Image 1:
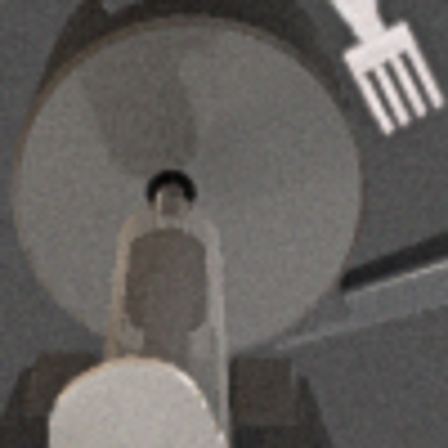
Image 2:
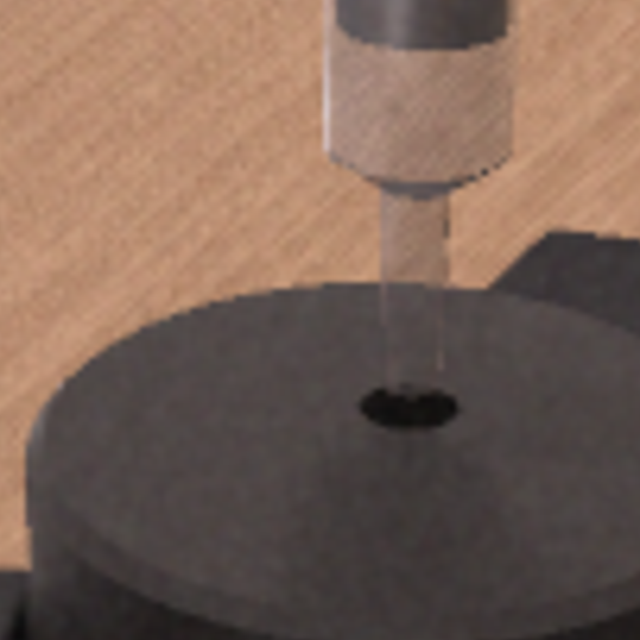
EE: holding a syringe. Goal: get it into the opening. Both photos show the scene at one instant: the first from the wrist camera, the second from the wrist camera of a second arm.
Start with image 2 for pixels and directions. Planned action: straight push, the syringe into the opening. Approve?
Yes. It's lined up and straight, so slide it straight in.
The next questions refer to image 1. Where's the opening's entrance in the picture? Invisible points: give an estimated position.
[170, 193]
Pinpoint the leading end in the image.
[170, 197]
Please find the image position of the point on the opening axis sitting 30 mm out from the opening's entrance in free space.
[168, 273]
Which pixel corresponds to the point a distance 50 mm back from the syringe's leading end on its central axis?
[165, 350]
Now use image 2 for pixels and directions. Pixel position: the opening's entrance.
[409, 407]
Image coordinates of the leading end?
[409, 384]
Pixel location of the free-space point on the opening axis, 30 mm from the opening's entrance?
[422, 19]
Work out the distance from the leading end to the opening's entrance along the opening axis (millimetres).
1.9 mm
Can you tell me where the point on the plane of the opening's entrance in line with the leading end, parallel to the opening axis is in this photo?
[409, 407]
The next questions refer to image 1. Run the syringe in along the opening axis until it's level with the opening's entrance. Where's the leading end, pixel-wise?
[170, 193]
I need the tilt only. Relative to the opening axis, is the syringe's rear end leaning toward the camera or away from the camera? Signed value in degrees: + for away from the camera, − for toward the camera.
0
